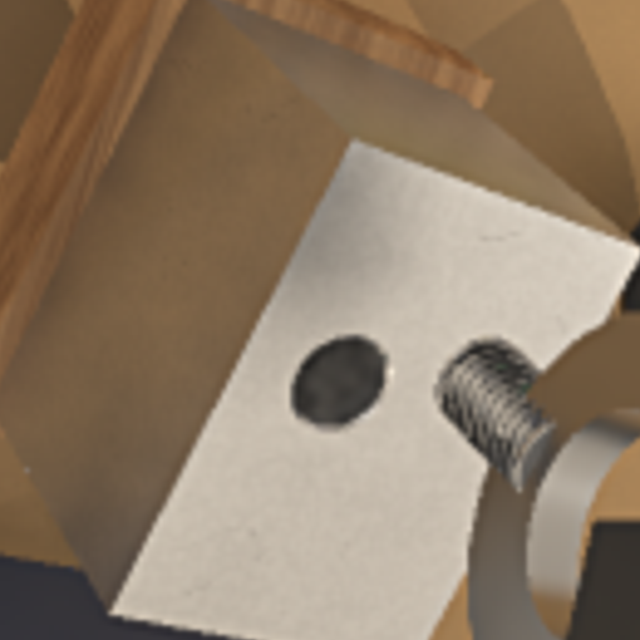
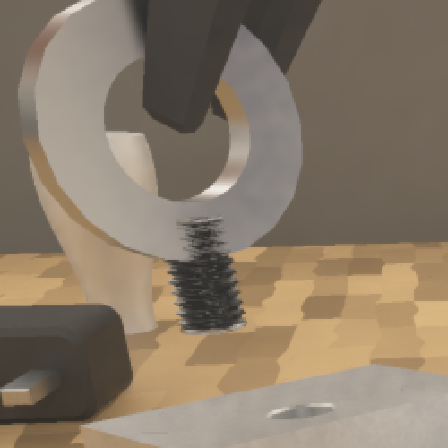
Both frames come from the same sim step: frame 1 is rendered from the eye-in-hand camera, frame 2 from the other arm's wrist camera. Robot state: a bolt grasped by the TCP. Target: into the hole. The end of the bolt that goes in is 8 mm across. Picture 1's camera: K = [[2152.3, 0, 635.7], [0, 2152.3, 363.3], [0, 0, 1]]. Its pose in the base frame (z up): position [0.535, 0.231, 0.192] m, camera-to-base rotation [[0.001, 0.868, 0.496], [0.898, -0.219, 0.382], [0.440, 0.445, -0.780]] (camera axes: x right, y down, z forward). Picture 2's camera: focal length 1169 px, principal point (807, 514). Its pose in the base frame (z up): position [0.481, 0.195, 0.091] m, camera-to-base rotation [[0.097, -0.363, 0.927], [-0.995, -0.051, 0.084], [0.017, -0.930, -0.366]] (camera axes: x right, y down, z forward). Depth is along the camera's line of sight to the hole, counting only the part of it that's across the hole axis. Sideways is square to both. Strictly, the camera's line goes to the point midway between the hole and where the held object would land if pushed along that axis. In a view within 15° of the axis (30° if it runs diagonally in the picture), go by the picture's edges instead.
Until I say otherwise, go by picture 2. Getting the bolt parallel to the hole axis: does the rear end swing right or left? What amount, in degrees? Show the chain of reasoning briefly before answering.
Leading end at (214, 328)
30 mm back along its center line: (158, 75)
If it were straight, that would be at (161, 76)
The difference has a component of 2.1 px left
At about 9.51 px/mm, that's 2.1 / 9.51 = 0.2 mm
Its rear end leans asin(0.2 / 30) = 0° that way
=> 0°
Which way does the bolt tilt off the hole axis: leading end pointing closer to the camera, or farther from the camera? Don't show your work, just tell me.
farther
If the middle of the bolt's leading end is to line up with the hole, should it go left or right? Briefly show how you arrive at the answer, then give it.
Leading end at (214, 328), hole at (302, 411)
Gap along the axis ≈ 12.1 mm
Pushed straight in, it lands at (233, 421)
Its miss has a component of 69.2 px left
Scale that way ≈ 8.31 px/mm
Offset = 69.2 / 8.31 = 8.3 mm
=> right
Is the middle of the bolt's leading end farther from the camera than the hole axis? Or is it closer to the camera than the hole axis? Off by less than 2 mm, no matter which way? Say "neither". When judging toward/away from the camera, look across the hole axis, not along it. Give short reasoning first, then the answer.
Picture 2: leading end at (214, 328), hole at (302, 411)
Picture 1: leading end at (480, 380), hole at (341, 384)
Let g be the gap along the axis, d the offset away from picture 2's camera, and s the offset to the right in picture 2
s ≈ -8.3 mm
In picture 2 it looks 11.6 mm out along the axis: 0.98 g + 0.2 d = 11.6
In picture 1 it looks 6.6 mm out along the axis: 0.62 g + 0.79 d + 0.02 s = 6.6
Solving: g = 12.0 mm, d = -0.9 mm
=> neither
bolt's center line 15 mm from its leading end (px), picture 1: (570, 472)
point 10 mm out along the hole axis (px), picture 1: (393, 445)
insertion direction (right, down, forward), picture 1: [-0.50, -0.47, 0.73]
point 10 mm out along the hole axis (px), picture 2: (288, 336)
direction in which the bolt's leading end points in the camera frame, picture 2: [0.04, 0.93, 0.36]
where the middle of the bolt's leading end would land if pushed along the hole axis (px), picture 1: (414, 310)
